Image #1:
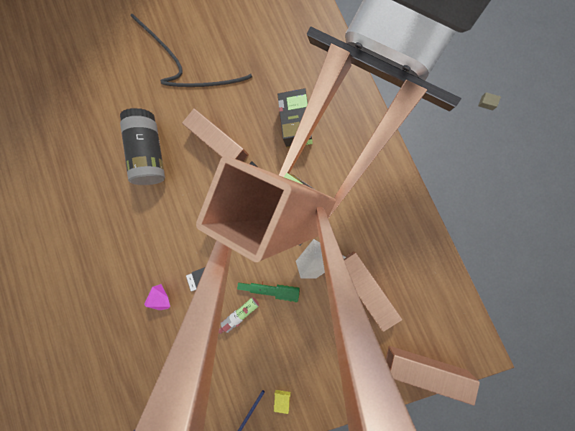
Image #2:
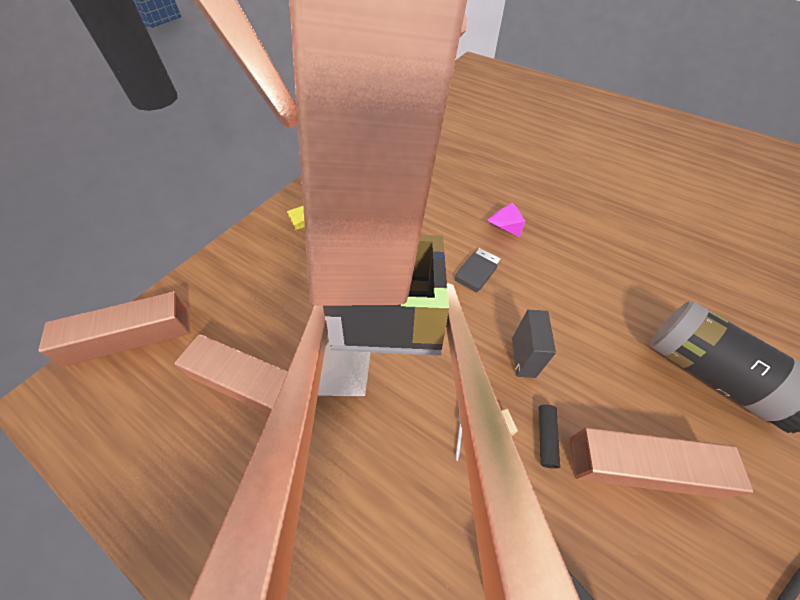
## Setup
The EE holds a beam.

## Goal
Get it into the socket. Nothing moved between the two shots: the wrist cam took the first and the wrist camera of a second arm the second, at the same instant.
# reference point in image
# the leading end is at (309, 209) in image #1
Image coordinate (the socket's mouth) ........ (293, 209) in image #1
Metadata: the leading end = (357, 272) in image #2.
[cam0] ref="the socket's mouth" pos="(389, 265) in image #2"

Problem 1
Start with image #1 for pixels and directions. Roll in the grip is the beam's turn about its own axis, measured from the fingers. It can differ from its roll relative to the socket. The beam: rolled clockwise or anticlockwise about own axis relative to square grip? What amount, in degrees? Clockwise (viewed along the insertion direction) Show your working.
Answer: Across its leading end, its midline runs from (300, 228) to (317, 190)
Square in the fingers, that would run from (309, 230) to (309, 189)
So it's rolled about 25° clockwise
Final answer: clockwise, 25°

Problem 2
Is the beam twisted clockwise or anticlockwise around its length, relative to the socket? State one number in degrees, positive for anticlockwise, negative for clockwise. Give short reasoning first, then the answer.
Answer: Across its leading end, its midline runs from (300, 228) to (317, 190)
Matched to the socket, that would run from (297, 226) to (321, 192)
So it's rolled about 10° anticlockwise
Final answer: 10

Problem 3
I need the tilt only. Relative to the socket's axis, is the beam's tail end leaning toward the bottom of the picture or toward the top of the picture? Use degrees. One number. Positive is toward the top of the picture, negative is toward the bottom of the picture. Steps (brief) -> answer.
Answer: Leading end at (309, 209)
50 mm back along its center line: (286, 209)
If it were straight, that would be at (294, 215)
The difference has a component of 5.7 px toward the top of the picture
At about 1.83 px/mm, that's 5.7 / 1.83 = 3.1 mm
Its tail end leans asin(3.1 / 50) = 4° that way, so its leading end points toward the bottom of the picture
Final answer: 4

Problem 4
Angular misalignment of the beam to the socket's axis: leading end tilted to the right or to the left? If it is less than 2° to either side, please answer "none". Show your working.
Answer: Leading end at (309, 209)
50 mm back along its center line: (286, 209)
If it were straight, that would be at (294, 215)
The difference has a component of 7.3 px to the left
At about 1.79 px/mm, that's 7.3 / 1.79 = 4.1 mm
Its tail end leans asin(4.1 / 50) = 5° that way, so its leading end points to the right
Final answer: right
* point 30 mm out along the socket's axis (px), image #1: (282, 212)
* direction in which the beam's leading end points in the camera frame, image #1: [0.32, -0.01, 0.95]
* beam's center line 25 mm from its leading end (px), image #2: (361, 206)
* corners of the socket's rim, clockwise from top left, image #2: (351, 238), (432, 241), (434, 298), (338, 293)
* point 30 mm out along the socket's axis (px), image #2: (389, 185)
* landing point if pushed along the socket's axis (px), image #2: (357, 277)
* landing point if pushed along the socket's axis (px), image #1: (309, 209)
